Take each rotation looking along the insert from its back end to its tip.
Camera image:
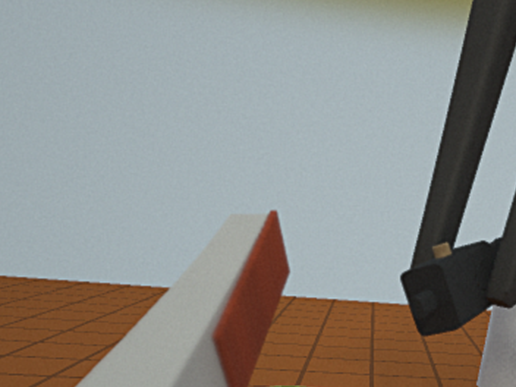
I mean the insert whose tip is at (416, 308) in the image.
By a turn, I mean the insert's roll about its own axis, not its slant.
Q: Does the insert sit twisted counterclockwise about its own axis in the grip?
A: no

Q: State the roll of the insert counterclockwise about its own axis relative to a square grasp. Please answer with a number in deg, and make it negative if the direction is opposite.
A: -23
